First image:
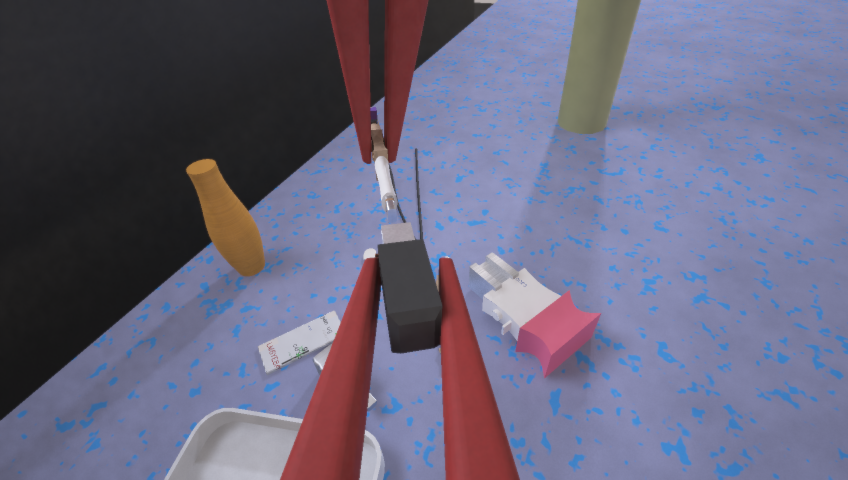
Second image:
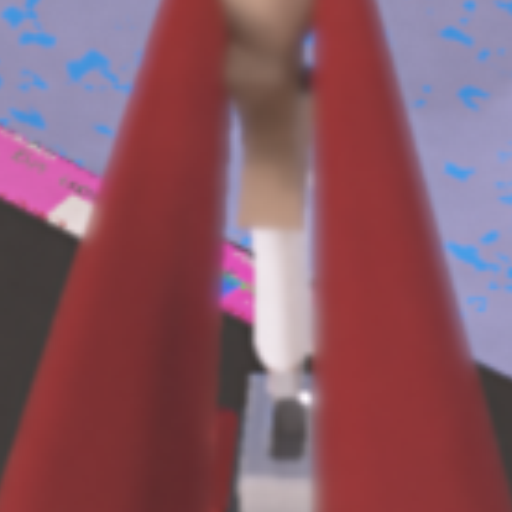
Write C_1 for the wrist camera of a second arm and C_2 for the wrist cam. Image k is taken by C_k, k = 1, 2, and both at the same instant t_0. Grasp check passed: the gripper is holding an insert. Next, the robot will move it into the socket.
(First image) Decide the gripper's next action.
It's lined up and straight, so push it straight in.
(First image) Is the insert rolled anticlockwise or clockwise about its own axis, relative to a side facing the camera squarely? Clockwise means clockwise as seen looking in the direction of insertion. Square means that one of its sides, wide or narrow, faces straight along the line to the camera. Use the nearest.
anticlockwise
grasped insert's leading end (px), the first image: (392, 216)
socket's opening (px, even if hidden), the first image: (396, 237)
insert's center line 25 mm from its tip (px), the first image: (381, 165)
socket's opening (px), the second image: (288, 426)
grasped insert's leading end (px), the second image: (287, 369)
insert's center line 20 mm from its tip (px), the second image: (279, 206)
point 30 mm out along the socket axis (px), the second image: (277, 191)
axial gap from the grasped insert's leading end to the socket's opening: 0.84 cm
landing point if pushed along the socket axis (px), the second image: (289, 427)
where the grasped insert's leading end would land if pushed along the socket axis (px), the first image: (396, 237)
